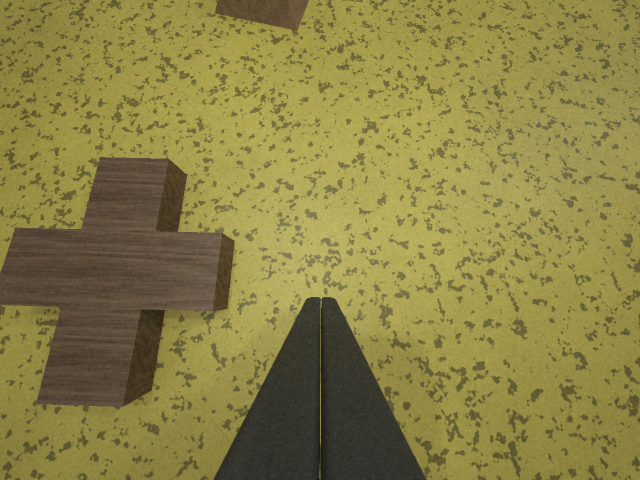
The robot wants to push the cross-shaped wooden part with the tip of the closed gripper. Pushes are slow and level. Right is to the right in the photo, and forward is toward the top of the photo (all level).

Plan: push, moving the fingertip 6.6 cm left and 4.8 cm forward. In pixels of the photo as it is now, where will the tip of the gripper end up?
[164, 185]

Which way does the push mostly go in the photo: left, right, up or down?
left

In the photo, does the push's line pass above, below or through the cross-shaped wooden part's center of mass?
Above it

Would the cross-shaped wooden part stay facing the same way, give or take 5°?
No.
